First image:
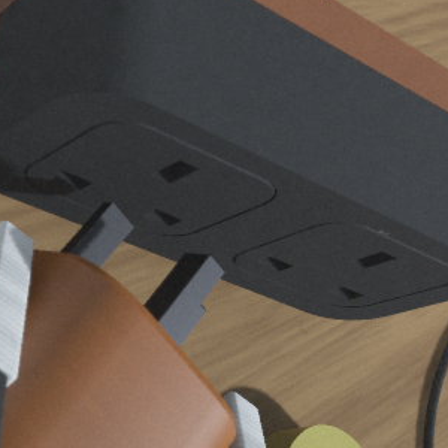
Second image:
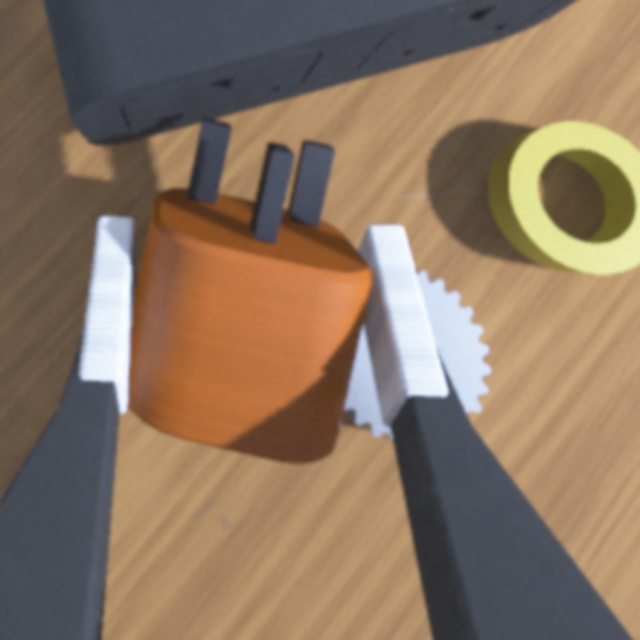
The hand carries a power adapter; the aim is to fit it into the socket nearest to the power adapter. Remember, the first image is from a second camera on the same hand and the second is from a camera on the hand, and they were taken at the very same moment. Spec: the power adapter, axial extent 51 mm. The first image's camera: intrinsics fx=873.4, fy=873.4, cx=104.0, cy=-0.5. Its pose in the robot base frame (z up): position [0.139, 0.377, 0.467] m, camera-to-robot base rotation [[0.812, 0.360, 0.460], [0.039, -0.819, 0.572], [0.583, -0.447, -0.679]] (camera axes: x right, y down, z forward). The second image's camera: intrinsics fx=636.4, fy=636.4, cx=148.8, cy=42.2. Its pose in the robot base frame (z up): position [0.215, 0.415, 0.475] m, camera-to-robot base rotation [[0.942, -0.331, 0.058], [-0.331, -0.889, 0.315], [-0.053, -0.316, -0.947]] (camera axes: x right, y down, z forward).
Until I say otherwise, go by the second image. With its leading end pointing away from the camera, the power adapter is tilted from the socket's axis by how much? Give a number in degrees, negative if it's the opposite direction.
-17

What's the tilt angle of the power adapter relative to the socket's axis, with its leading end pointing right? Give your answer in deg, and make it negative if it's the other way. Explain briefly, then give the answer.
Leading end at (274, 139)
50 mm back along its center line: (222, 382)
If it were straight, that would be at (366, 416)
The difference has a component of 132.2 px left
At about 5.35 px/mm, that's 132.2 / 5.35 = 24.7 mm
Its rear end leans asin(24.7 / 50) = 30° that way, so its leading end points right
Answer: +30

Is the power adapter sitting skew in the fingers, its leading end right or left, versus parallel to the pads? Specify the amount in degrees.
Right, 11°

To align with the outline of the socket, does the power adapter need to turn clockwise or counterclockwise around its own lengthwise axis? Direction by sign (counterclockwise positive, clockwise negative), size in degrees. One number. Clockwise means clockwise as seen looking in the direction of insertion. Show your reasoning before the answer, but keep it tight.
Across its leading end, its midline runs from (205, 124) to (345, 154)
Matched to the socket, that would run from (205, 124) to (345, 154)
So it's rolled about 0°
Answer: 0

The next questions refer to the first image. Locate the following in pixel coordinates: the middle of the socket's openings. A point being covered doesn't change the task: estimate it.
(148, 184)

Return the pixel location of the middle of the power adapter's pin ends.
(183, 257)

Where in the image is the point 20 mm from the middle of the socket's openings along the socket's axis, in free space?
(140, 291)

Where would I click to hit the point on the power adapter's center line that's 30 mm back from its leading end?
(74, 394)

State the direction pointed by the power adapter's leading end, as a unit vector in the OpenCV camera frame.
[0.64, -0.61, 0.47]

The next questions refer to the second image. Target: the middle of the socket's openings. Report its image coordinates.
(219, 95)

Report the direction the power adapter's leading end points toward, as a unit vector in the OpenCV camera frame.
[0.21, -0.98, -0.02]

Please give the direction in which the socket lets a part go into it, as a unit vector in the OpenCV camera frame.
[-0.26, -0.91, 0.32]

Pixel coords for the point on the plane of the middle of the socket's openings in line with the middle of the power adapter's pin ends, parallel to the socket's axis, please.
(256, 83)

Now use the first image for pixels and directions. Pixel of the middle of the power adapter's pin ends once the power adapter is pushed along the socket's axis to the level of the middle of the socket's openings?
(186, 196)

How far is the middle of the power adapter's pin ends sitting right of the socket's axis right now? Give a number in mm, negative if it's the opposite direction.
+7.2
